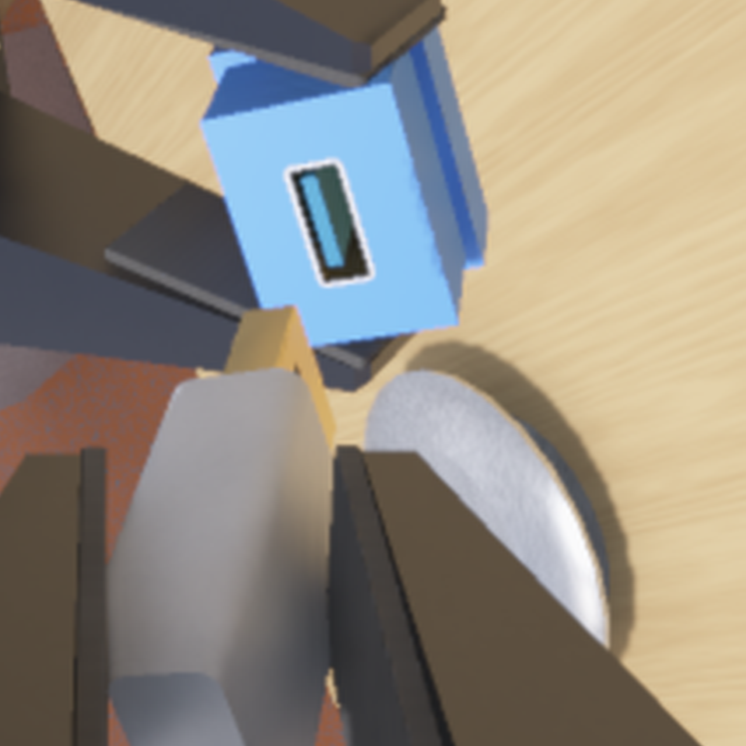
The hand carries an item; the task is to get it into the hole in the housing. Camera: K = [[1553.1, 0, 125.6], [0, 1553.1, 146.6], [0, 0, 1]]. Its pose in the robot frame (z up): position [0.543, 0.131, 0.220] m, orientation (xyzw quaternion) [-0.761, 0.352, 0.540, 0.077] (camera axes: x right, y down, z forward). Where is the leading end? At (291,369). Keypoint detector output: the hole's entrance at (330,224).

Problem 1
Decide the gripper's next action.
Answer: It's lined up and straight, so push it straight in.
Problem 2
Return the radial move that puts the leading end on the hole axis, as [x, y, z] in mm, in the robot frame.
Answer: [0.0, 0.1, 0.1]
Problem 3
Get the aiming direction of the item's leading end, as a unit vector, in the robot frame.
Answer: [-0.35, 0.64, -0.68]
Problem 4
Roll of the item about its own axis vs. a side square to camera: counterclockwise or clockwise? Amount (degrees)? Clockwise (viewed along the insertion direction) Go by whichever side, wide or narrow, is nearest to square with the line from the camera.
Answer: 29° counterclockwise
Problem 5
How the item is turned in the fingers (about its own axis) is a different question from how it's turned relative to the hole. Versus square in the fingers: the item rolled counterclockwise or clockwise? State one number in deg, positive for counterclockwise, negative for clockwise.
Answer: 19
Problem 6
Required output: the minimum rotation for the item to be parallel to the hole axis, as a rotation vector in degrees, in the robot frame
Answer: [0, 0, 0]
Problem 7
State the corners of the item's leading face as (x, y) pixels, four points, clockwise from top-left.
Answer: (243,310), (297,301), (337,427), (285,433)
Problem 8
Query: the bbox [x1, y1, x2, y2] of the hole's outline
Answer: [287, 162, 371, 283]
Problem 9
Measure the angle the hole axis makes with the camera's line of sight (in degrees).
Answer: 30
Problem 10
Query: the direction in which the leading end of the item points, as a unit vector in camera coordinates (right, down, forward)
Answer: [0.25, -0.44, 0.86]
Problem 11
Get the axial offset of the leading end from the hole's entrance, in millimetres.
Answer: 24.2
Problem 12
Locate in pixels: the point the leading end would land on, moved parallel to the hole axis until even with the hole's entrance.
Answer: (331,224)
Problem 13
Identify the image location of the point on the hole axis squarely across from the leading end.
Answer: (289,368)
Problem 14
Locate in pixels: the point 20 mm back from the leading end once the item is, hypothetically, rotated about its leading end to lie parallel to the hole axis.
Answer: (245,531)
